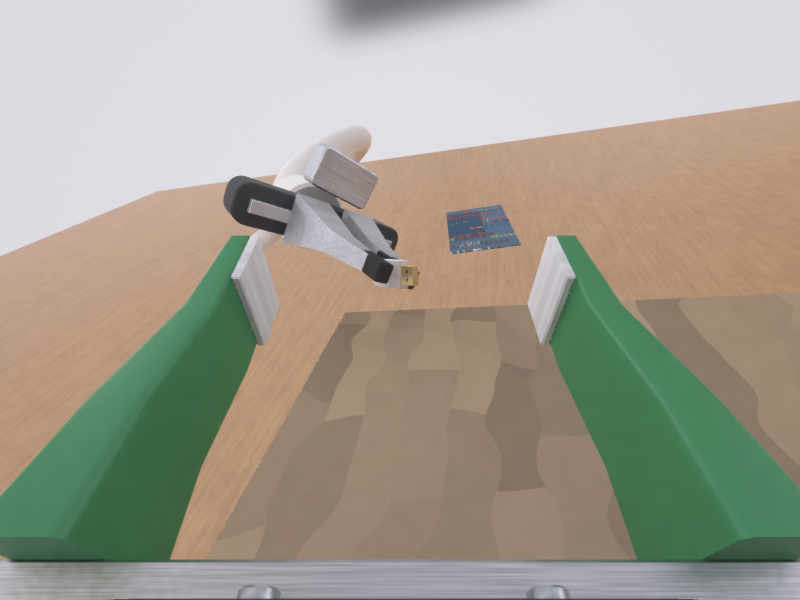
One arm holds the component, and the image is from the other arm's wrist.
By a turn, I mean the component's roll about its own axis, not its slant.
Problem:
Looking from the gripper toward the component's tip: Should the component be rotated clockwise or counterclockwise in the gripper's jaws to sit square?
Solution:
counterclockwise
